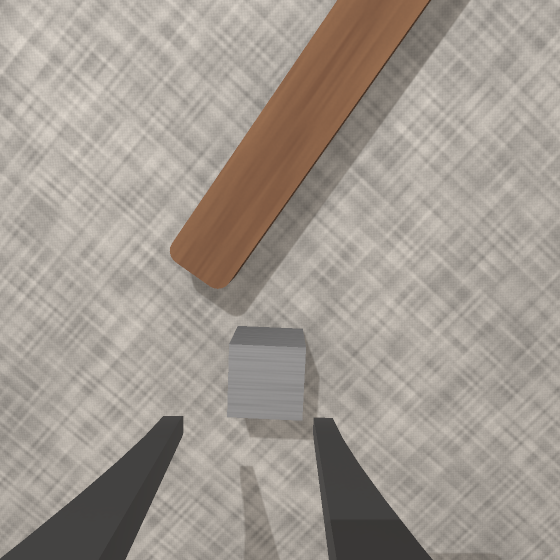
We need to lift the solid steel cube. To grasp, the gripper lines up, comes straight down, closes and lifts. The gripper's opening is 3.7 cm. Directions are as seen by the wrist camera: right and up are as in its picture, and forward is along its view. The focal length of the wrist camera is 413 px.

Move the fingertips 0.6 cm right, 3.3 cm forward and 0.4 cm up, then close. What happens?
The fingers miss it, and close on air.

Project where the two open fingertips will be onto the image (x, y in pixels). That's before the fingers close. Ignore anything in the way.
[221, 380] and [322, 381]

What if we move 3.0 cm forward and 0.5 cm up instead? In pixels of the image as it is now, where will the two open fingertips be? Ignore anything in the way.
[202, 380] and [306, 381]

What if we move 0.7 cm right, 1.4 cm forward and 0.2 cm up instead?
[214, 400] and [330, 402]

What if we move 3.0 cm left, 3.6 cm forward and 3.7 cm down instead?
[125, 488] and [224, 489]

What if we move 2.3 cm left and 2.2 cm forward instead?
[129, 401] and [239, 402]

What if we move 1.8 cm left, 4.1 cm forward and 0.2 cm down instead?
[160, 391] and [256, 392]

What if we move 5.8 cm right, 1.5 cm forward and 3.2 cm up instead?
[373, 307] and [489, 308]

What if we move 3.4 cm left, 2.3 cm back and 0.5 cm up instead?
[12, 436] and [172, 438]

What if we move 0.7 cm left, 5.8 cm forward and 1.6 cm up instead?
[198, 338] and [285, 339]
